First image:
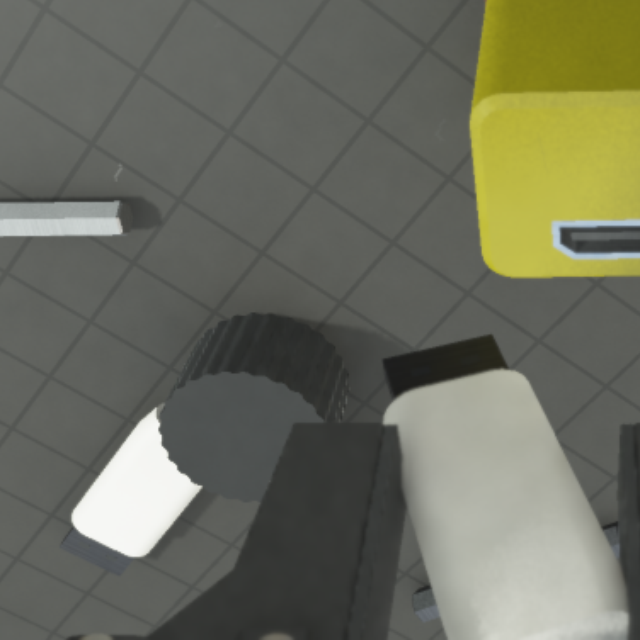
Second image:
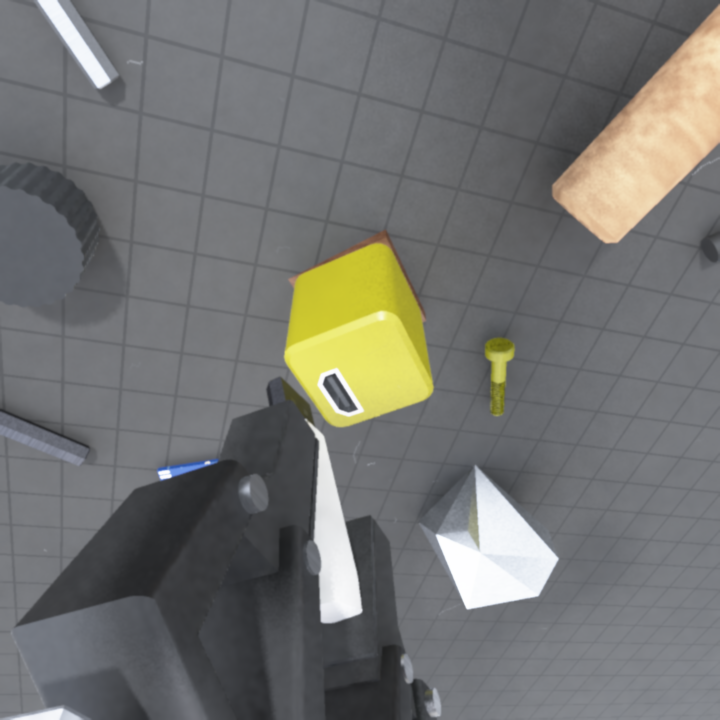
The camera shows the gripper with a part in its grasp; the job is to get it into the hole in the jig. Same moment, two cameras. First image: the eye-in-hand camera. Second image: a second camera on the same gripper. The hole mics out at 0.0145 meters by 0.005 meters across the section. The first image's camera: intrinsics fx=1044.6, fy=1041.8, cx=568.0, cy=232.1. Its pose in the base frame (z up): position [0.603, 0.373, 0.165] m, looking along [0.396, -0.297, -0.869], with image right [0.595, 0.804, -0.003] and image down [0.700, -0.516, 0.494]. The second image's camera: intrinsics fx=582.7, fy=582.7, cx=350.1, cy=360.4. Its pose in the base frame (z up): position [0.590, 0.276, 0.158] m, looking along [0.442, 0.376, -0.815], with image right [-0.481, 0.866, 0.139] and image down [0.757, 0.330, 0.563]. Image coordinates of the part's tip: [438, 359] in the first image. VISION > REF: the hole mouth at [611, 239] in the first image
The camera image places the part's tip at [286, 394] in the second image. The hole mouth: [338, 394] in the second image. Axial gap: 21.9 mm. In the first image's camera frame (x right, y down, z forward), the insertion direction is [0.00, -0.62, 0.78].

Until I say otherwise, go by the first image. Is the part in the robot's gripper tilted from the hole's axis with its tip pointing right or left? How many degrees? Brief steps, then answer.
Tip at [438, 359]
30 mm back along its center line: [508, 533]
If it were straight, that would be at [410, 567]
The difference has a component of 96.6 px right
At about 9.76 px/mm, that's 96.6 / 9.76 = 9.9 mm
Its rear end leans asin(9.9 / 30) = 19° that way, so its tip points left
Final answer: Left, 19°
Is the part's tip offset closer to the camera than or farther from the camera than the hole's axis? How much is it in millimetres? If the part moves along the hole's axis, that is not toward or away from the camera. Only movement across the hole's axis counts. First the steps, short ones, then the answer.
The first image: tip at [438, 359], hole at [611, 239]
The second image: tip at [286, 394], hole at [338, 394]
Let g be the gap along the axis, d the offset away from the first image's camera, and s the offset to the right in the first image
s ≈ -22.2 mm
In the first image it looks 13.9 mm out along the axis: 0.63 g + 0.77 d + 0.09 s = 13.9
In the second image it looks -11.2 mm across the axis (right is positive): -0.92 d + 0.39 s = -11.2
Solving: g = 21.9 mm, d = 2.8 mm
Final answer: Farther, 2.8 mm
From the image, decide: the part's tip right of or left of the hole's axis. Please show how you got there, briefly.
Tip at [438, 359], hole at [611, 239]
Gap along the axis ≈ 21.9 mm
Pushed straight in, it lands at [453, 248]
Its miss has a component of 156.8 px left
Scale that way ≈ 7.08 px/mm
Offset = 156.8 / 7.08 = 22.1 mm
Final answer: Left
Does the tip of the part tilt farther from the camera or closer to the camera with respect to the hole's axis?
Farther
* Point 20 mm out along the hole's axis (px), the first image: [616, 338]
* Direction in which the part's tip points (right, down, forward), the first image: [-0.34, -0.50, 0.80]
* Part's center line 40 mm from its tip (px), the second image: [325, 583]
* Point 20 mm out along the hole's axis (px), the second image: [337, 450]
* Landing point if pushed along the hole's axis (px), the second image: [294, 333]
